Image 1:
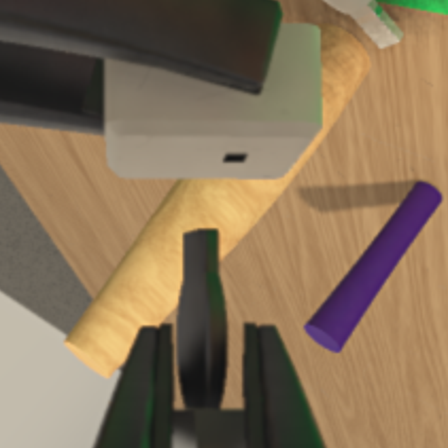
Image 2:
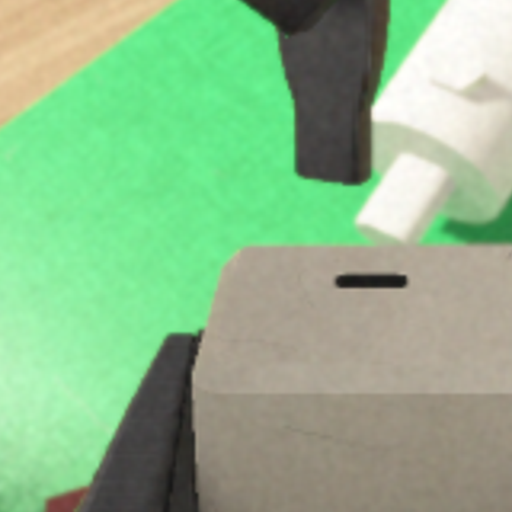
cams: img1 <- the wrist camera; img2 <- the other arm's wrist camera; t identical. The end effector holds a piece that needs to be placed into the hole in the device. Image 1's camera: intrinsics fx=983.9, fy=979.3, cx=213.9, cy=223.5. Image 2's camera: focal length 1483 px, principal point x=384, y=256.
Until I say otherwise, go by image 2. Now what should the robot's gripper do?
Turn the piece 26 deg counterclockwise, as seen from its rear end. Shift the piece 0.32 cm right and 0.55 cm farther from the camera. Then guide it straight in.
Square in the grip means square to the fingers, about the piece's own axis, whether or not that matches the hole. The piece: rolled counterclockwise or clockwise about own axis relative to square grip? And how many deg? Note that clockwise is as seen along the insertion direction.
Clockwise, 31 deg
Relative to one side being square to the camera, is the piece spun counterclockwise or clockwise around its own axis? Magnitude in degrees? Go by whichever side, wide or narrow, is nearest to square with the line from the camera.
Clockwise, 28 deg
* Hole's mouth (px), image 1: x=235, y=158
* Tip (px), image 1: x=200, y=231
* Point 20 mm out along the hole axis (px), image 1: x=237, y=290
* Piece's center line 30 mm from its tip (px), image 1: x=202, y=442
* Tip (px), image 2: x=333, y=177
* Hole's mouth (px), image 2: x=371, y=281
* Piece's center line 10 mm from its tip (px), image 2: x=332, y=60
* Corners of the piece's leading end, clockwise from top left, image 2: x=290, y=177, x=309, y=166, x=376, y=177, x=359, y=187
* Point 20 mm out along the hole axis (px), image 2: x=370, y=63
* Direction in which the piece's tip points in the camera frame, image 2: [0.00, 0.93, 0.36]
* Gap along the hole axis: 1.16 cm
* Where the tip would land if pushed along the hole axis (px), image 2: x=335, y=305
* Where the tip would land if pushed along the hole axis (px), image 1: x=199, y=152
